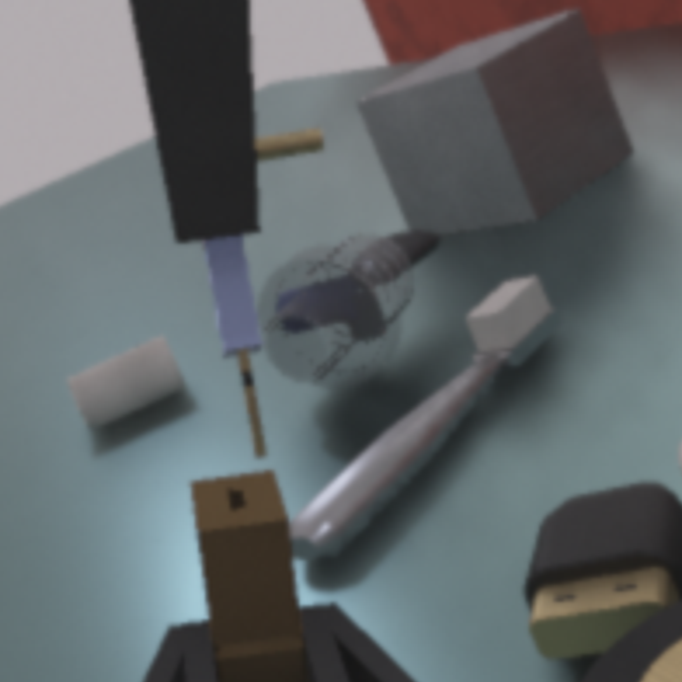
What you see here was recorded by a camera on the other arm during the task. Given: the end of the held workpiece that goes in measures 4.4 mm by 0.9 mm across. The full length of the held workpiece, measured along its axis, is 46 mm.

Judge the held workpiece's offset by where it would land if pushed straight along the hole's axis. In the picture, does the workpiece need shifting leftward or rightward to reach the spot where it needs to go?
It needs shifting leftward.
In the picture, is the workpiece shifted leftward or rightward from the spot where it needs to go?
It's shifted rightward.
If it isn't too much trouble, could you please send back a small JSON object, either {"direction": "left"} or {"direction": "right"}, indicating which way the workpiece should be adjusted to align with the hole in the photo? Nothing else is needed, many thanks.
{"direction": "left"}
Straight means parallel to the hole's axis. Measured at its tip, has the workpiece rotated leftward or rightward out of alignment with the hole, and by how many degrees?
Rightward, 3°
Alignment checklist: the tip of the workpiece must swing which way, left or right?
left
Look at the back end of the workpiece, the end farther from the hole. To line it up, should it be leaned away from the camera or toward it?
Toward it
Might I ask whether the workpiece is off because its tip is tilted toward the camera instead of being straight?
Yes
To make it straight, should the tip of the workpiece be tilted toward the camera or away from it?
The tip should be tilted 21° away from the camera.
